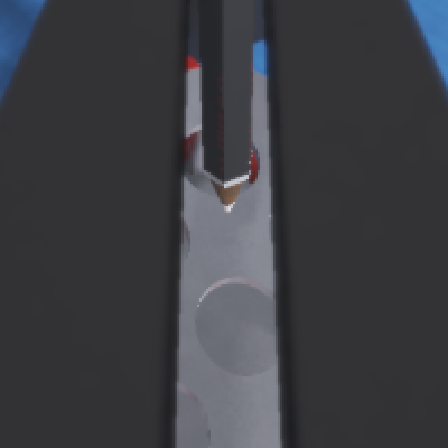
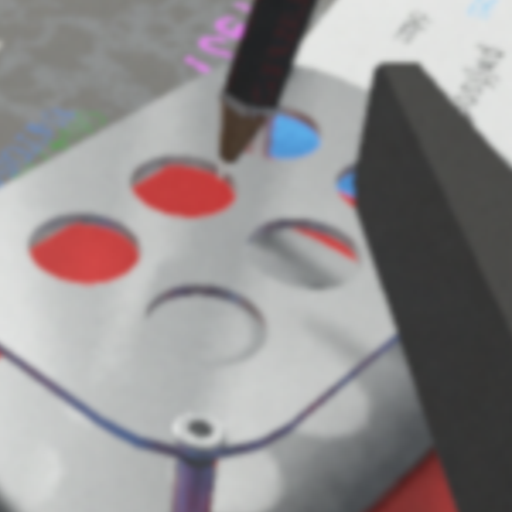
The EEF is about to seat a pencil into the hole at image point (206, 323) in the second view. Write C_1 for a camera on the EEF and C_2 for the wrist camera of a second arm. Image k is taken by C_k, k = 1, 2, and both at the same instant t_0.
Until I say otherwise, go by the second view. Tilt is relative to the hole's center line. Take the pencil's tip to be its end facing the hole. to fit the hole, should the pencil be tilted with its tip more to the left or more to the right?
right
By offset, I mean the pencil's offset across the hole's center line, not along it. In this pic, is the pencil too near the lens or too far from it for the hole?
Too far
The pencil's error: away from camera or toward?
Away from the camera.
